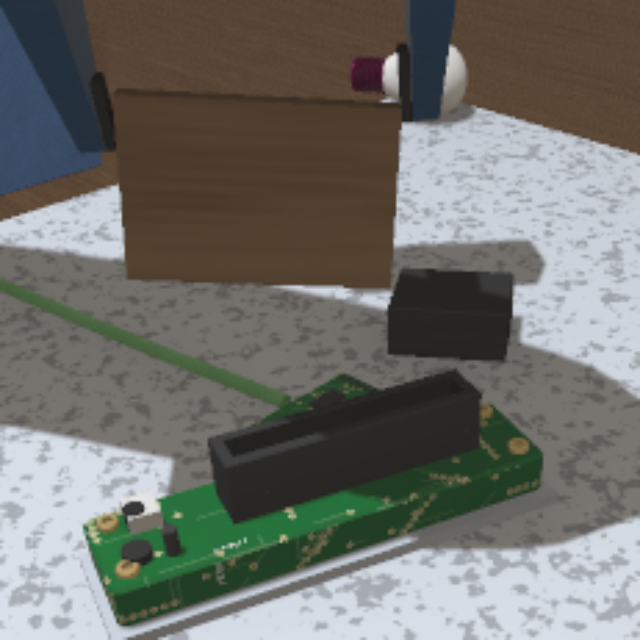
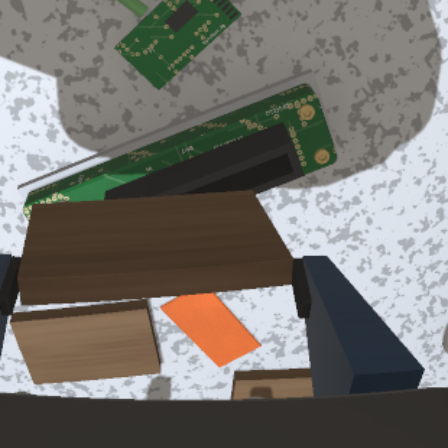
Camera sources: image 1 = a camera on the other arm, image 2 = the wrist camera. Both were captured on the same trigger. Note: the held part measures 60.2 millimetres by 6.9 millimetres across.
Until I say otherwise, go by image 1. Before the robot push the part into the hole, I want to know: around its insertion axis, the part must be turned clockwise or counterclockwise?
Counterclockwise

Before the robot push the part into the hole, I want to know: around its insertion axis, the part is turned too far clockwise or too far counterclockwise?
Too far clockwise

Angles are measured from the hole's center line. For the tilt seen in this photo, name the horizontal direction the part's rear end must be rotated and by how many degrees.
Left, 5°

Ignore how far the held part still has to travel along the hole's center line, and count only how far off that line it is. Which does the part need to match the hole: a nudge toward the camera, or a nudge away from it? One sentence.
It needs a nudge toward the camera.

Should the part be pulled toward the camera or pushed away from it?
pulled

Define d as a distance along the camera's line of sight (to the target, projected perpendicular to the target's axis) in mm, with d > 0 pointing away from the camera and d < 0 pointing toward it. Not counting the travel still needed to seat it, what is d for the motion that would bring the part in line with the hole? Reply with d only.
-14.5

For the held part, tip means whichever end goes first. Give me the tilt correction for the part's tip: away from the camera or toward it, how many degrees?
Away from the camera, 6°

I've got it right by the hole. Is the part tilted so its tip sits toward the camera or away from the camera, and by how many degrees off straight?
Tip toward the camera, 6°

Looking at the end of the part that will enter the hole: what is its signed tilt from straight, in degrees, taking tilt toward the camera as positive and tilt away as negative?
6°

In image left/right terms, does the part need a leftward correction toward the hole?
No

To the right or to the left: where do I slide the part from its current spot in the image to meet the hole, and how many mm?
To the right, 17.7 mm
